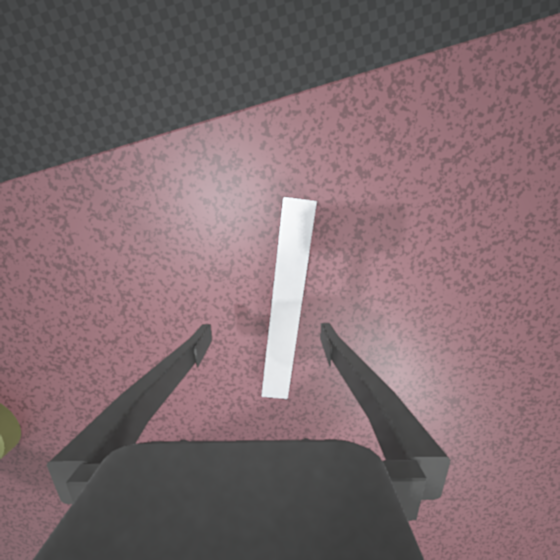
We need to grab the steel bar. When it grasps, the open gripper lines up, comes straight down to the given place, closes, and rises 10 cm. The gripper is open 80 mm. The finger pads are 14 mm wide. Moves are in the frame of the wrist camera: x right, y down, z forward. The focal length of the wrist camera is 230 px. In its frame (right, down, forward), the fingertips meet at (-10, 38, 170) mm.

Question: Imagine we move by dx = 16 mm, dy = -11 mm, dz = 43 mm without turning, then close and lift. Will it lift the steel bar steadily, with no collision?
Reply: Yes.

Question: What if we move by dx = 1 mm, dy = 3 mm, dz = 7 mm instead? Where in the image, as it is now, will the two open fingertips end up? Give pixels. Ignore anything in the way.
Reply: (216, 334) and (320, 333)

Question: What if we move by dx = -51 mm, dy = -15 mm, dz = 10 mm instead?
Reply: (149, 309) and (252, 308)

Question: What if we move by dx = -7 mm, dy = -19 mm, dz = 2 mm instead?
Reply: (204, 306) and (310, 305)

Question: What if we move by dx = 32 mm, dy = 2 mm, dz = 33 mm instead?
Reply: (259, 325) and (350, 324)

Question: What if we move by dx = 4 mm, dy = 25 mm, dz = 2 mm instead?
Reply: (218, 364) and (325, 363)

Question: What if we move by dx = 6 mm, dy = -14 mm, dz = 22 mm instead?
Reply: (227, 309) and (323, 308)

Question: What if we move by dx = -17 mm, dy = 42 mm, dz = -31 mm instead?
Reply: (169, 412) and (301, 411)

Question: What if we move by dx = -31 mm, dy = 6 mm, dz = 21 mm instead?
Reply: (182, 333) and (278, 332)
